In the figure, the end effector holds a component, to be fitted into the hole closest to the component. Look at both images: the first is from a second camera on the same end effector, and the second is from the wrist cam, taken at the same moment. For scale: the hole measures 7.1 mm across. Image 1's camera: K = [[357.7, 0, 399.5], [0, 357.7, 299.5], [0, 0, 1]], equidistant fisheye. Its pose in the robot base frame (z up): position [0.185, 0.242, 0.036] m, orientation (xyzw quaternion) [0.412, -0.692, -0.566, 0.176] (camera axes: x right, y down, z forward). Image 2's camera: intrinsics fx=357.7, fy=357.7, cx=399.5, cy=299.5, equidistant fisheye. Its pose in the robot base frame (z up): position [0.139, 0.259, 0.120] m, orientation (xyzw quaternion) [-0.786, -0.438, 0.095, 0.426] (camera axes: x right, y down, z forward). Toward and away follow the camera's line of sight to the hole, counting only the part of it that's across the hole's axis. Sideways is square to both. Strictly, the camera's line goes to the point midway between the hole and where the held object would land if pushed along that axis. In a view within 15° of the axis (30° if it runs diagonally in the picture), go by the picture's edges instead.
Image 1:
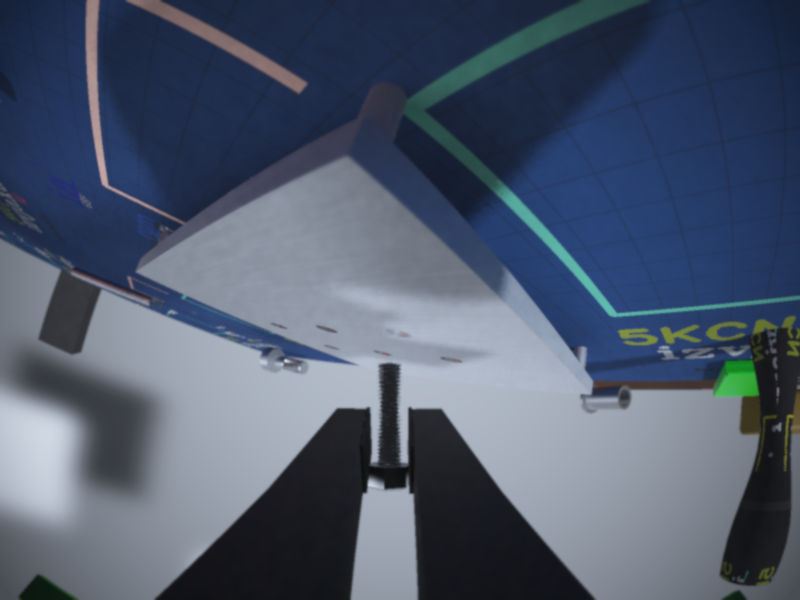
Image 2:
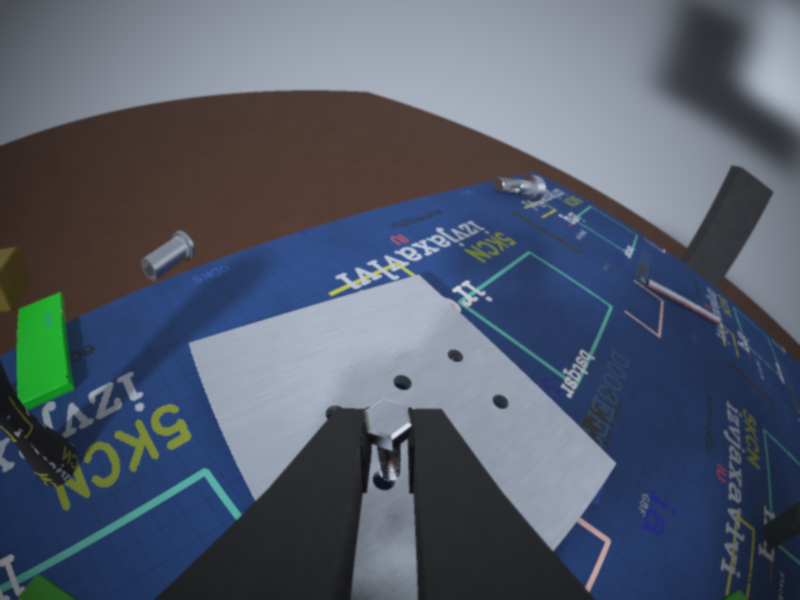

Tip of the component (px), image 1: [389, 364]
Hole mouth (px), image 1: [398, 333]
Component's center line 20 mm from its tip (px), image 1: [389, 445]
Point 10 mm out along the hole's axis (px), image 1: [389, 372]
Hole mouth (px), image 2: [383, 479]
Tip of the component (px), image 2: [390, 472]
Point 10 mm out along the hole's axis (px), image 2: [390, 467]
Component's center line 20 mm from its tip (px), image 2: [388, 439]
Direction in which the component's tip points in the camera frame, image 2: [0.00, 0.78, 0.63]
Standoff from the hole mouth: 8.1 mm
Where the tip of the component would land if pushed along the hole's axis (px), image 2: [384, 482]
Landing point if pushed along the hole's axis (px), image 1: [397, 332]
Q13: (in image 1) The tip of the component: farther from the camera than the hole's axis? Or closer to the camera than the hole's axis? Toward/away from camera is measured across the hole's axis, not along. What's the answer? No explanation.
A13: Closer
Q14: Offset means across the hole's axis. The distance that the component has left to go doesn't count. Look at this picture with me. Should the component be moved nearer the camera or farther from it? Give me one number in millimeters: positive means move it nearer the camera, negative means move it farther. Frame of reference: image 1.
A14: -0.7 mm
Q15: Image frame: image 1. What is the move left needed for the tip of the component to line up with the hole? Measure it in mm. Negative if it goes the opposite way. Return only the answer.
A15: -0.4
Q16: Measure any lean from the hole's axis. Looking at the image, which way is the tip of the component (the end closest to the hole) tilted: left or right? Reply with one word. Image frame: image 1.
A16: left
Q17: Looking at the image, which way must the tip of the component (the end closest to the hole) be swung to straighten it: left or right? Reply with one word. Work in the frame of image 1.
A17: right
